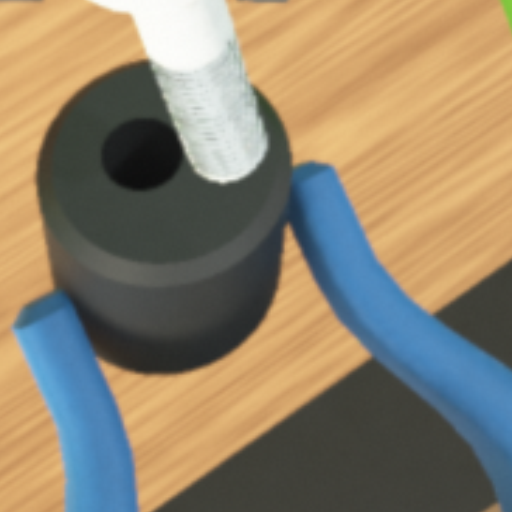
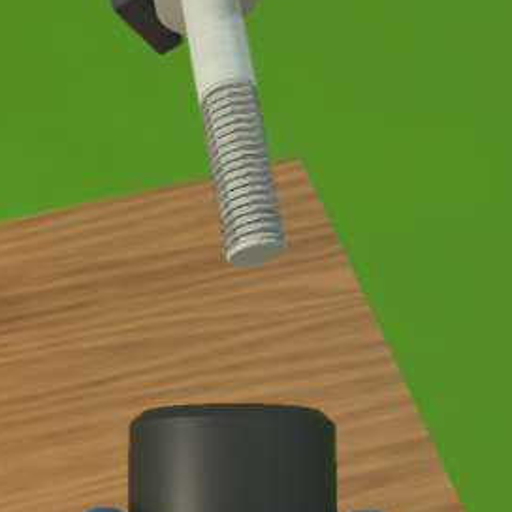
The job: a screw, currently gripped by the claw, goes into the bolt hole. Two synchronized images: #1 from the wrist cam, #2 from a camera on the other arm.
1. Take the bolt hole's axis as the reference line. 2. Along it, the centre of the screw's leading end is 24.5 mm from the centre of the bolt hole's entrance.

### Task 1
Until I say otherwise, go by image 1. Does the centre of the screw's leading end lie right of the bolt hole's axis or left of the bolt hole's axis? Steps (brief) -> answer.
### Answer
Tip at (227, 146), bolt hole at (142, 153)
Gap along the axis ≈ 24.5 mm
Pushed straight in, it lands at (224, 227)
Its miss has a component of 81.2 px right
Scale that way ≈ 7.36 px/mm
Offset = 81.2 / 7.36 = 11.0 mm
Answer: Right

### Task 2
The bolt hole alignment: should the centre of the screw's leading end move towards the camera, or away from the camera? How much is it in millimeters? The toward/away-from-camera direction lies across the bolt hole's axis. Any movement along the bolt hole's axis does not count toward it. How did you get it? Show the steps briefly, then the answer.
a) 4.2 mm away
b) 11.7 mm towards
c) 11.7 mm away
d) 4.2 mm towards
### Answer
Image 1: tip at (227, 146), bolt hole at (142, 153)
Image 2: tip at (256, 255), bolt hole at (214, 414)
Let g be the gap along the axis, d the offset away from image 1's camera, and s the offset to the right in image 1
s ≈ 11.0 mm
In image 1 it looks -0.1 mm out along the axis: 0.44 g + 0.89 d - 0.05 s = -0.1
In image 2 it looks 25.9 mm out along the axis: 0.99 g - 0.1 d + 0.03 s = 25.9
Solving: g = 24.6 mm, d = -11.7 mm
Answer: c

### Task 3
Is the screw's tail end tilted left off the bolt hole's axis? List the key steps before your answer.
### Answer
Tip at (227, 146)
30 mm back along its center line: (185, 24)
If it were straight, that would be at (232, 24)
The difference has a component of 46.8 px left
At about 9.21 px/mm, that's 46.8 / 9.21 = 5.1 mm
Its tail end leans asin(5.1 / 30) = 10° that way, so its tip points right
Answer: Yes

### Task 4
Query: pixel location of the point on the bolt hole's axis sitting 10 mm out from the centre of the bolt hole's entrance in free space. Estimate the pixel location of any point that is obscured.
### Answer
(140, 120)

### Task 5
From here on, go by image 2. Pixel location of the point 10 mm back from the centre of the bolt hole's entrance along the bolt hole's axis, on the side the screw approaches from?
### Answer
(214, 359)

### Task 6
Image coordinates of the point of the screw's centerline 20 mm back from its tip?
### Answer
(236, 143)

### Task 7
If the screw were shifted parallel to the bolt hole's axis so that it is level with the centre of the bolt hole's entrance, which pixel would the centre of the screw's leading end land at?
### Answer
(258, 405)

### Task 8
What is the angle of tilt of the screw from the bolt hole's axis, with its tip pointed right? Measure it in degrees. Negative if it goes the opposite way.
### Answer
9
